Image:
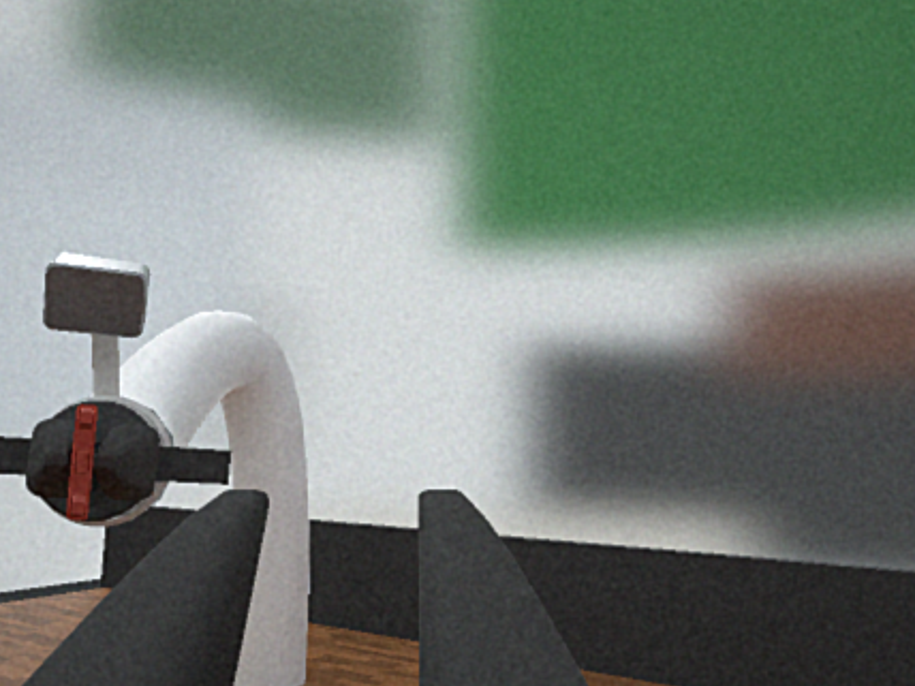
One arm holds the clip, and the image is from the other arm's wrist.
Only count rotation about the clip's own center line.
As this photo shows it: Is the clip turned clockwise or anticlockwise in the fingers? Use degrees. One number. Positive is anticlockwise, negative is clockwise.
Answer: 1.8
